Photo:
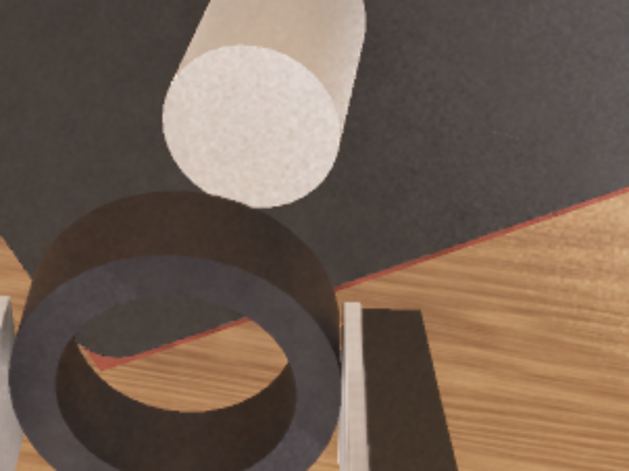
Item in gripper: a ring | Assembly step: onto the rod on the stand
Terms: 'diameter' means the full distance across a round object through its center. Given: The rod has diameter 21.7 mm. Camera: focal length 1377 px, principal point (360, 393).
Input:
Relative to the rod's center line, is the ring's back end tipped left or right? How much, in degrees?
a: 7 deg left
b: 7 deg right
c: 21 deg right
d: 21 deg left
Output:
b

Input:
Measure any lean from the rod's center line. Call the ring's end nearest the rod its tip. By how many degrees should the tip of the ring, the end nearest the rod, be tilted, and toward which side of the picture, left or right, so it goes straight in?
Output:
7° to the right

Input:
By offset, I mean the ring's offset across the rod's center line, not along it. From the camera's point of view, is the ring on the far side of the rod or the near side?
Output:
The far side
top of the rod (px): (250, 129)
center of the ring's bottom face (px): (185, 324)
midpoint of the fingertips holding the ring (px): (180, 361)
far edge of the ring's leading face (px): (147, 436)
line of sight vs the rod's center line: 29 deg
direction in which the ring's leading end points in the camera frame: [-0.03, -0.62, 0.78]
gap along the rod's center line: 36.1 mm
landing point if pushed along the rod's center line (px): (243, 156)
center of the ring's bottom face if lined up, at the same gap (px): (193, 295)
